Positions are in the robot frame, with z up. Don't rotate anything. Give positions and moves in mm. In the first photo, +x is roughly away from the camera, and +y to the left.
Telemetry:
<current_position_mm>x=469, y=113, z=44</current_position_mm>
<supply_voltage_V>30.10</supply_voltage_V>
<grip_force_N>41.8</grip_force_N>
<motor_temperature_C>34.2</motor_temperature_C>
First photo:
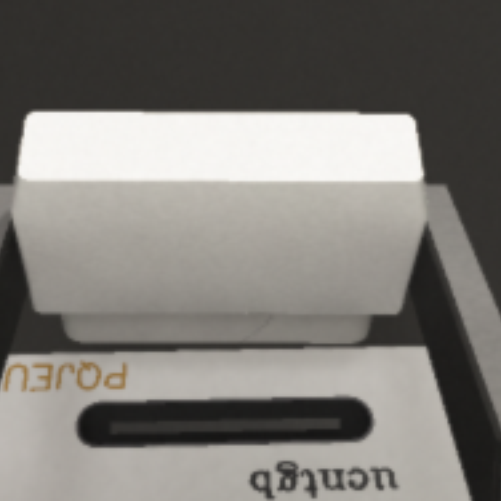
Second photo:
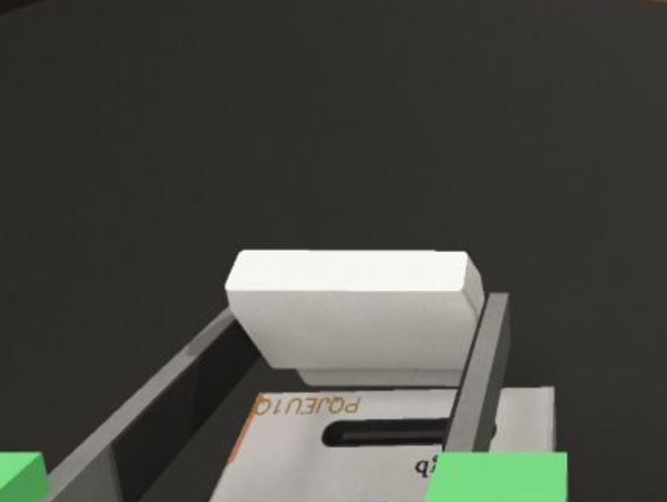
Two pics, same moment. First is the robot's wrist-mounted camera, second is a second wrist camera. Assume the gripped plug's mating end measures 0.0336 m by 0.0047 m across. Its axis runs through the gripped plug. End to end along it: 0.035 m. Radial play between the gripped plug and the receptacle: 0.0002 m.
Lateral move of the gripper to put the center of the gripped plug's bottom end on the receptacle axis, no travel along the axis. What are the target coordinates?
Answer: x=468, y=112, z=44
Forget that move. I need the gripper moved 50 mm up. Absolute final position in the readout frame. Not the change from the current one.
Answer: x=469, y=113, z=94
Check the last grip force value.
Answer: 41.8 N
